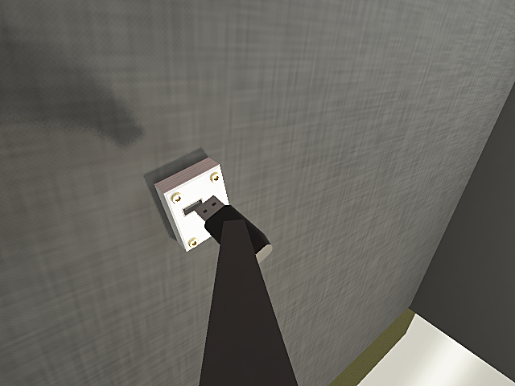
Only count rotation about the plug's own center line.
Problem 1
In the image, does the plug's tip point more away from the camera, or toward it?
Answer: away

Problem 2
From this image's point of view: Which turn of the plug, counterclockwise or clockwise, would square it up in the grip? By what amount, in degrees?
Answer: clockwise, 20 deg

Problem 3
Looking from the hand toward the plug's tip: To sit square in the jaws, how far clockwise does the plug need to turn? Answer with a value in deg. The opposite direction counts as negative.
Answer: 20

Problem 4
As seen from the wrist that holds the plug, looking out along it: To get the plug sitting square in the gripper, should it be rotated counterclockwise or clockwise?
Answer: clockwise

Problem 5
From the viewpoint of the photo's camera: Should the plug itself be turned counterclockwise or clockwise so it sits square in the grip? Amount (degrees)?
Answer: clockwise, 20 deg
